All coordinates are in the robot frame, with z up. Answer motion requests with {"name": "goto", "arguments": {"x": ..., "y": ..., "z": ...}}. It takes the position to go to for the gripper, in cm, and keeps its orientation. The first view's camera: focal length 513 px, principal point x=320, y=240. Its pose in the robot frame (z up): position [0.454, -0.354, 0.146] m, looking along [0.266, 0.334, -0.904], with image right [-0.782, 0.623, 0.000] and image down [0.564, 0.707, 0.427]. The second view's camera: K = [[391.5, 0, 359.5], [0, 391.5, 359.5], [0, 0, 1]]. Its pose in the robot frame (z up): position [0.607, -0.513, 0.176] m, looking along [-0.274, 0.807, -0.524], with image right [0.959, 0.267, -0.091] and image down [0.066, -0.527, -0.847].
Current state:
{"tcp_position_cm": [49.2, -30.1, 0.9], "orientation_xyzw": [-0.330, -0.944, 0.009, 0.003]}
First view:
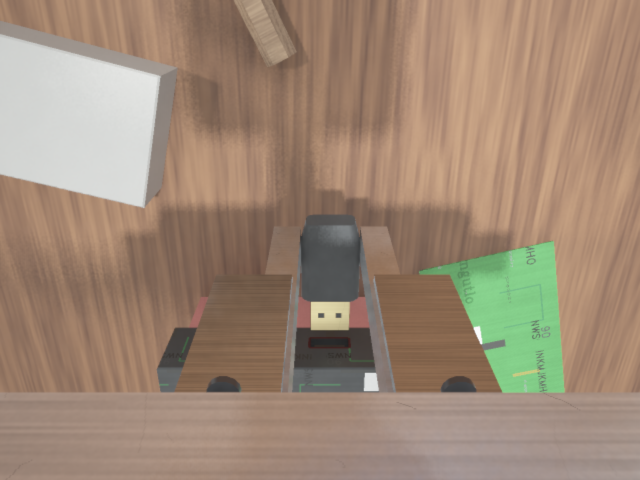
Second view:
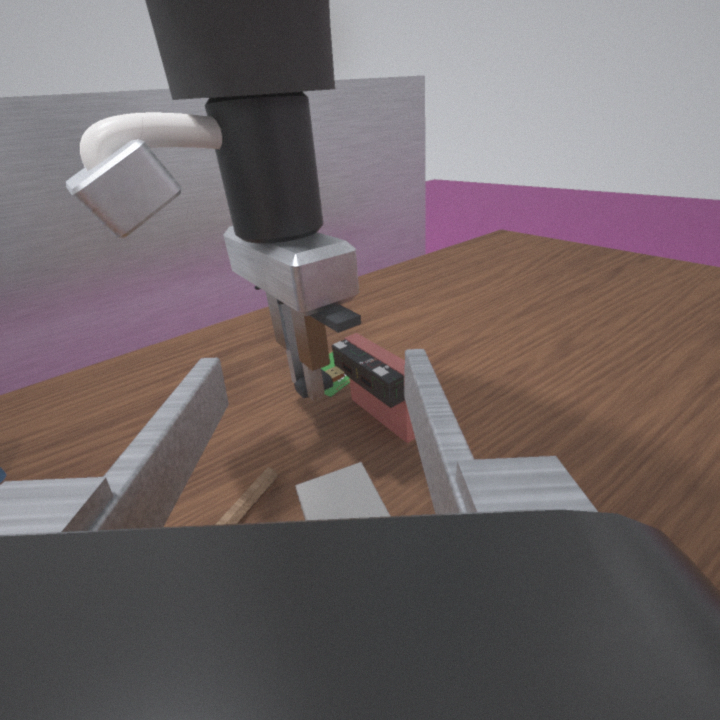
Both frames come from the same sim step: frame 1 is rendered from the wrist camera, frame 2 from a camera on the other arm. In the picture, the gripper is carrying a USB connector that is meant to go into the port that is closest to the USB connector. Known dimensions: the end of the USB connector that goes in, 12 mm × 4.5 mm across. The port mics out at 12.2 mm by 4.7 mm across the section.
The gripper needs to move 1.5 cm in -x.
{"name": "goto", "arguments": {"x": 47.7, "y": -30.1, "z": 0.9}}
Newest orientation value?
[-0.330, -0.944, 0.009, 0.003]
